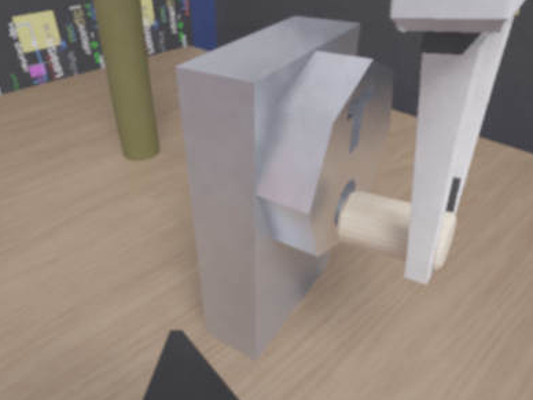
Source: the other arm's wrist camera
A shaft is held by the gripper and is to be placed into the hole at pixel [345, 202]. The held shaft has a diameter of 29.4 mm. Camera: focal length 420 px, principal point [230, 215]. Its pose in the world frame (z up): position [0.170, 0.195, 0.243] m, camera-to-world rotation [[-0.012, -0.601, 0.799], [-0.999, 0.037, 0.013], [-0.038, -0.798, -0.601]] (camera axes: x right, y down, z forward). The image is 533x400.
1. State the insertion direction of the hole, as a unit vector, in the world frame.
[0.59, 0.81, 0.00]
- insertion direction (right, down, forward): [-0.81, -0.33, 0.48]
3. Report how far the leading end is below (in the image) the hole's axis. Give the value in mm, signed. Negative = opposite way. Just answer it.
+6.7
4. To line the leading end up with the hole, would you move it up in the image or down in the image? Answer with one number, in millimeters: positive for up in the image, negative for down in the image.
+6.7
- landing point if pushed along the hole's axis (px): [331, 210]
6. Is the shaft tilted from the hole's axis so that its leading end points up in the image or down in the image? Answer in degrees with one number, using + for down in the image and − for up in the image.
+4
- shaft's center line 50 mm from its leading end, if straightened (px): [442, 248]
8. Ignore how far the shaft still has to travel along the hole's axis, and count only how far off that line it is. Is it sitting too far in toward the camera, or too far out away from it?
Too far in toward the camera
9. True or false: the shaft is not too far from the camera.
True
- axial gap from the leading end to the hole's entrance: 9.3 mm
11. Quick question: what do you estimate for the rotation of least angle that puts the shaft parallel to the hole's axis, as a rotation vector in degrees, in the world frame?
[4, -3, 0]
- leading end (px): [347, 215]
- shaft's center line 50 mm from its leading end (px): [443, 241]
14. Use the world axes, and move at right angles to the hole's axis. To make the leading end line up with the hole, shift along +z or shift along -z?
-z
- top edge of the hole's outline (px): [353, 179]
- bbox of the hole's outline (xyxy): [334, 178, 355, 226]
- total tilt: 5°
